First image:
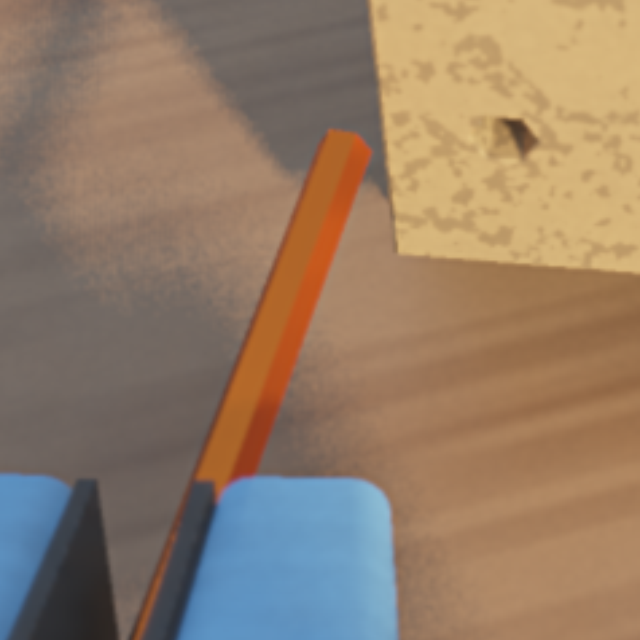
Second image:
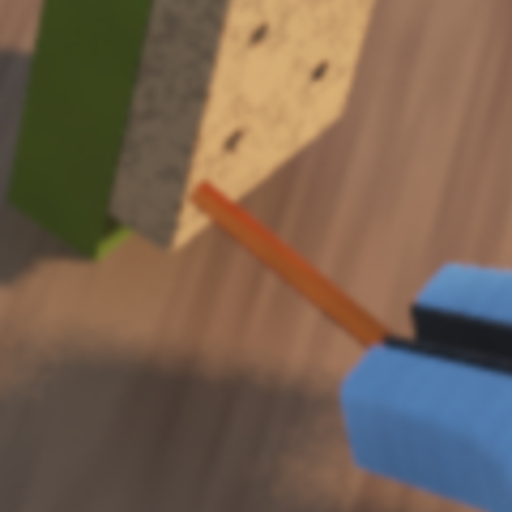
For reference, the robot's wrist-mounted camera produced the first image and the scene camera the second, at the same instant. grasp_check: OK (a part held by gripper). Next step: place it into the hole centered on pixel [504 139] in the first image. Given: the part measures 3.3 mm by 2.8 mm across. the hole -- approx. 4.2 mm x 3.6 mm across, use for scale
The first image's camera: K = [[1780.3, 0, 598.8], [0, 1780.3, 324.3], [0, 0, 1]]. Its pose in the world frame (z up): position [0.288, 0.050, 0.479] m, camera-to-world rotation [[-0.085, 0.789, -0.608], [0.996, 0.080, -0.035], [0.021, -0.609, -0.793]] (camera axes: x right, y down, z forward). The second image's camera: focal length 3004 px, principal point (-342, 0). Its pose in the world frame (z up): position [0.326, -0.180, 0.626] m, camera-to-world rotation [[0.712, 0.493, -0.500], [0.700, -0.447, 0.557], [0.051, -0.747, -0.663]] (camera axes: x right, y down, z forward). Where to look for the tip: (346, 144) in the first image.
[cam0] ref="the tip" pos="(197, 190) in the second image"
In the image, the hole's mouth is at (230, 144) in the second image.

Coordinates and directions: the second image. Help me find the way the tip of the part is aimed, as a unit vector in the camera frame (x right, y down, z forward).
[-0.63, -0.56, 0.53]

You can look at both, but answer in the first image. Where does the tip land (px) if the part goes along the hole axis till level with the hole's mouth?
(352, 118)

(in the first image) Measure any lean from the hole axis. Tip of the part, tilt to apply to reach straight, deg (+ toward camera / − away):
-3°

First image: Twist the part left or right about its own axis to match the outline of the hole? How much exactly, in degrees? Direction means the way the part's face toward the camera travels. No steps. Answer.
0°

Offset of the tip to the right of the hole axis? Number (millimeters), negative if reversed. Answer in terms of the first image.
-9.2

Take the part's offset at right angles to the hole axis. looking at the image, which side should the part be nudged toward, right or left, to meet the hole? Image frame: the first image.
right

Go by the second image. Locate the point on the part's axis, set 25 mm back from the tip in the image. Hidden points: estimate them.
(374, 336)

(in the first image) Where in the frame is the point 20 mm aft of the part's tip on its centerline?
(243, 420)

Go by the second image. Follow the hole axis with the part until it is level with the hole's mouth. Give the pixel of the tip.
(181, 179)

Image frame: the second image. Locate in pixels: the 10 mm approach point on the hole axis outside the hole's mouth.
(305, 192)

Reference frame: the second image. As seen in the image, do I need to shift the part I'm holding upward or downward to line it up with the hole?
upward
